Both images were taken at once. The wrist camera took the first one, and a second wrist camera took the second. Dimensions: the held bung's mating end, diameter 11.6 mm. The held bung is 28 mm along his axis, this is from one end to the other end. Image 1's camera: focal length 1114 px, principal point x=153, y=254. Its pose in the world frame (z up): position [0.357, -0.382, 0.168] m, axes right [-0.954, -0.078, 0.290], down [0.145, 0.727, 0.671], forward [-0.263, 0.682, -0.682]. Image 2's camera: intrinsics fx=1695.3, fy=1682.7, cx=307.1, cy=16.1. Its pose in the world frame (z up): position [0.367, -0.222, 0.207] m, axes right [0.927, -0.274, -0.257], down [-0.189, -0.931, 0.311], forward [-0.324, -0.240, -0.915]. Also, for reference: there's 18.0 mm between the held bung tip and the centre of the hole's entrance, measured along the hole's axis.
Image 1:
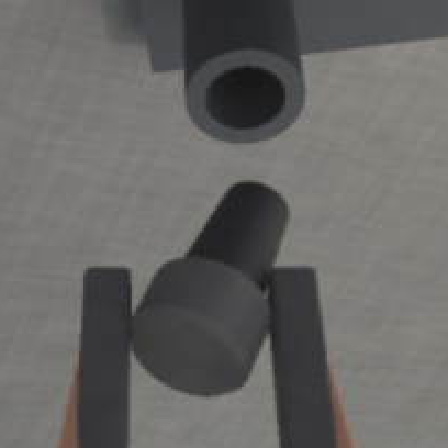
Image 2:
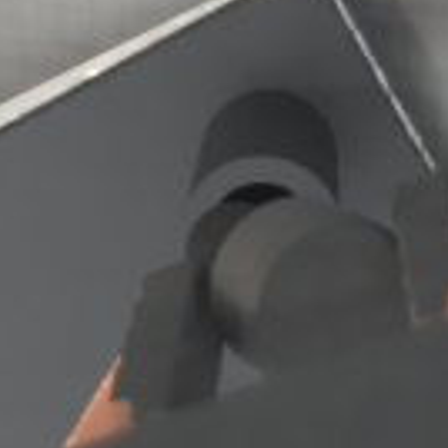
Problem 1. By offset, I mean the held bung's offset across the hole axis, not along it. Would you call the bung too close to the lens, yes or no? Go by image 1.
No
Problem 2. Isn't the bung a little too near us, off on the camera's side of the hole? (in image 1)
No
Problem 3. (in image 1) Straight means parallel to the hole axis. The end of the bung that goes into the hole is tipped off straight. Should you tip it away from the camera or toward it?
toward
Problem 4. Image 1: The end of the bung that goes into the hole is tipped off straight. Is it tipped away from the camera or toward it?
away
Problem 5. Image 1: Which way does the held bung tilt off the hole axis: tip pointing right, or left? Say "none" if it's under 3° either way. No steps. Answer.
right
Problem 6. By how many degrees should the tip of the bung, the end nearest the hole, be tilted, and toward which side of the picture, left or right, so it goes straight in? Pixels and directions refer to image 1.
21° to the left
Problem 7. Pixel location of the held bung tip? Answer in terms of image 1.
x=256, y=207
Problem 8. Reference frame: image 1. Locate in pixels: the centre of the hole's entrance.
x=245, y=98
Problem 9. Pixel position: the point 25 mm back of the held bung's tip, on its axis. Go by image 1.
x=194, y=338
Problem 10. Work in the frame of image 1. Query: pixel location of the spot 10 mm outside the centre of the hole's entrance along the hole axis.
x=249, y=144
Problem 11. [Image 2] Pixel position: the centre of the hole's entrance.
x=261, y=233
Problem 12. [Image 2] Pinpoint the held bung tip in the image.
x=231, y=249
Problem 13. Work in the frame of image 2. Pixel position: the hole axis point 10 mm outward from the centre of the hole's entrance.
x=259, y=263
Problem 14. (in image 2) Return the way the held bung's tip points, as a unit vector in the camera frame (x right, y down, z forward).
[-0.35, -0.05, 0.94]
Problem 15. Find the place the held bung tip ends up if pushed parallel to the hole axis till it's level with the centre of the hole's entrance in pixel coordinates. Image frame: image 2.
x=239, y=198
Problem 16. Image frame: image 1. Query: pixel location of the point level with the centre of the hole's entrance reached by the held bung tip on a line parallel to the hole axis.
x=249, y=123
